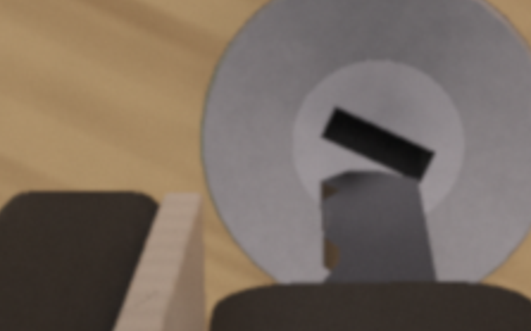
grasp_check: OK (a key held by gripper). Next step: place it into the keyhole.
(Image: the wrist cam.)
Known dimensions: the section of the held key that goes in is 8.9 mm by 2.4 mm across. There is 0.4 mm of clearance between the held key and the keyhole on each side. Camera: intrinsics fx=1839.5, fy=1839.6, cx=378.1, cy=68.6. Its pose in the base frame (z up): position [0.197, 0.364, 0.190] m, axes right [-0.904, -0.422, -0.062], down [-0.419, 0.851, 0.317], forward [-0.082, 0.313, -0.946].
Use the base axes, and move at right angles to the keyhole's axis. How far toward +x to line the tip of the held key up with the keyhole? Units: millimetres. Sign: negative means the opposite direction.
-0.4

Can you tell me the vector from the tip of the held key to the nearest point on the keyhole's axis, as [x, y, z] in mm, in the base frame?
[-0.4, -2.0, -0.3]

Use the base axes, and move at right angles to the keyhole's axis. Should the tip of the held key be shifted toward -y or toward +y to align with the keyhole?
-y

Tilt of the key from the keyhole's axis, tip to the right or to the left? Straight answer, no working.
left

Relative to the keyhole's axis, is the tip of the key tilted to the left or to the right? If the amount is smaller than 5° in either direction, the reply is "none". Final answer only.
none

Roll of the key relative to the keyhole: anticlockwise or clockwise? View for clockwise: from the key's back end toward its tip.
anticlockwise

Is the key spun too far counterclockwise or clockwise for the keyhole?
Counterclockwise

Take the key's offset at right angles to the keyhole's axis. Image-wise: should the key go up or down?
Up

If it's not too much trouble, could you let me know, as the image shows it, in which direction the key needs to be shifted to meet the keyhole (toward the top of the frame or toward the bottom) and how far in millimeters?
Toward the top of the frame, 1.6 mm

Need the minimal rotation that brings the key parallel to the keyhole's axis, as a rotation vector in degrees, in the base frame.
[0, 2, 0]

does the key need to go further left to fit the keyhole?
no

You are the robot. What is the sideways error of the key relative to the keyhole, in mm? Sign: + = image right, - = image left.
-1.2 mm

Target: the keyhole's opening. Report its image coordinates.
[378, 144]

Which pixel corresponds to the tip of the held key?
[363, 184]

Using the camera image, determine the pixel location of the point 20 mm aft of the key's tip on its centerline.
[369, 260]

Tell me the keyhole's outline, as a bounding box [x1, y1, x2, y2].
[319, 105, 436, 183]

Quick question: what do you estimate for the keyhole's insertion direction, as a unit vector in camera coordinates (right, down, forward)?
[0.01, -0.21, 0.98]

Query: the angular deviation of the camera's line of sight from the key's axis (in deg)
16°

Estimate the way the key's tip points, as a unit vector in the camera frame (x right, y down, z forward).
[-0.03, -0.22, 0.98]

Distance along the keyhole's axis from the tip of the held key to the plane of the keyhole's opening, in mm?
Hard to tell when looking along the axis: about 0 to 9 mm. A look from the side would help.

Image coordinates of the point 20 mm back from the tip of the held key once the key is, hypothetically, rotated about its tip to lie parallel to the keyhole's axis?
[358, 258]

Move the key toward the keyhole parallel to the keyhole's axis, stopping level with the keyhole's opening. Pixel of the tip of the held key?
[364, 163]

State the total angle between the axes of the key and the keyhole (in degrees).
2°
